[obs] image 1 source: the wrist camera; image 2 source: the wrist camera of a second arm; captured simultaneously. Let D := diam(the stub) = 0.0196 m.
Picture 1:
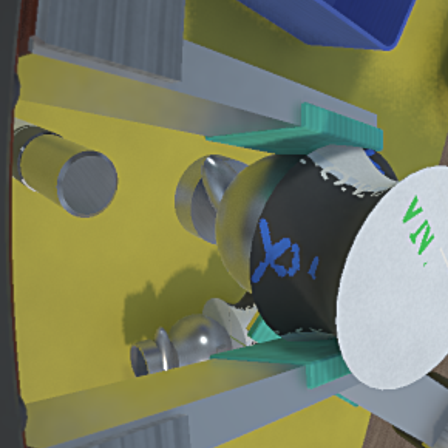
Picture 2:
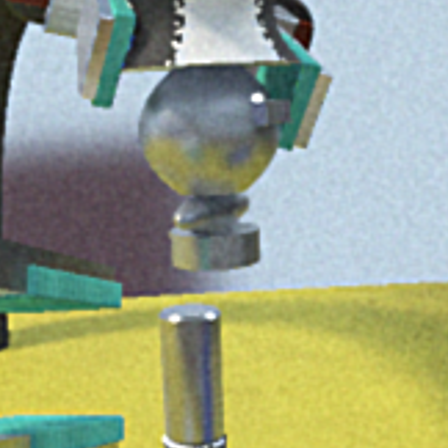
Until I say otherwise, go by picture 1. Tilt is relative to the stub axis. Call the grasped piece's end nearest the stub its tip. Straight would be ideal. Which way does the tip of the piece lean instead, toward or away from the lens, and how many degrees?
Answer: Toward the lens, 3°
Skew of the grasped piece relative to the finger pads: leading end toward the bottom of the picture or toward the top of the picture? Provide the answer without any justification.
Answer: up
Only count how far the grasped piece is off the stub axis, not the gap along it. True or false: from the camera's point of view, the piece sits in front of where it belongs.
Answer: False
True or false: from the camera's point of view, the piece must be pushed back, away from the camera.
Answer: False
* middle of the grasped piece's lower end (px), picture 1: (209, 195)
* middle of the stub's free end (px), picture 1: (89, 185)
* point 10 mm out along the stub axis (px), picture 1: (102, 191)
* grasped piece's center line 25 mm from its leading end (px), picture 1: (261, 216)
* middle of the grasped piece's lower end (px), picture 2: (216, 261)
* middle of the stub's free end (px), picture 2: (189, 309)
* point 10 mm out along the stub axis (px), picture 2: (188, 278)
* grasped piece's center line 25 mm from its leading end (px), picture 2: (212, 170)
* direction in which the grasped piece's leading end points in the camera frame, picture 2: [0.06, 0.94, 0.33]
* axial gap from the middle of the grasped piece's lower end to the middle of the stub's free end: 19.7 mm
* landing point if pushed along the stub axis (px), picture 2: (219, 331)
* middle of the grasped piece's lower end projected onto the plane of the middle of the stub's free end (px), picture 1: (177, 183)
